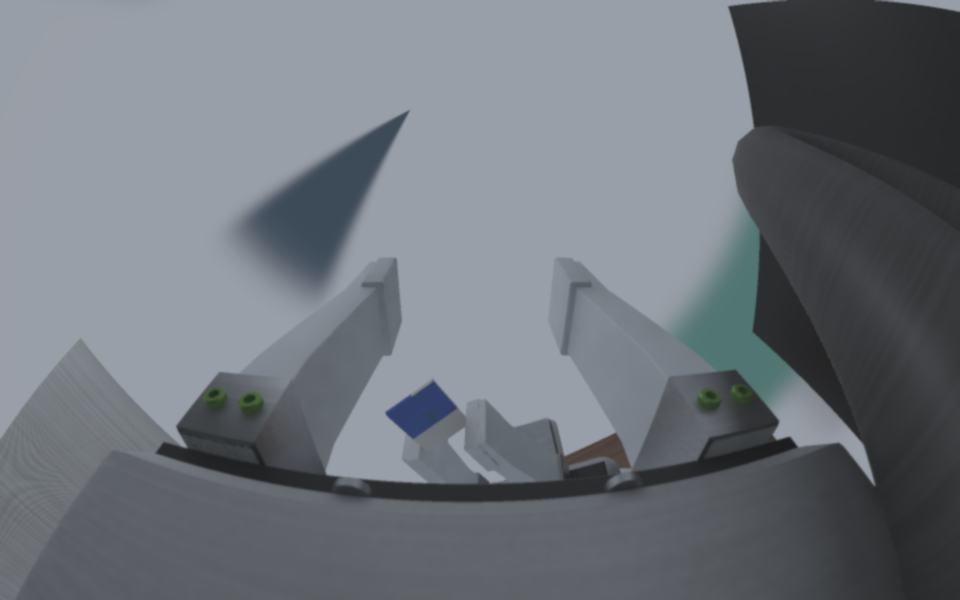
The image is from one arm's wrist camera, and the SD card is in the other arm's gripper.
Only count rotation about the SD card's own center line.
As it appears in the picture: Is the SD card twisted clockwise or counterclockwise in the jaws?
Counterclockwise
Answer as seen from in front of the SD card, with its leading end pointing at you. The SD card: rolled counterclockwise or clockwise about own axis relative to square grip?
Counterclockwise
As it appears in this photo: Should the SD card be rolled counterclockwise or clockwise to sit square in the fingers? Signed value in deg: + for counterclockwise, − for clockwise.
-27
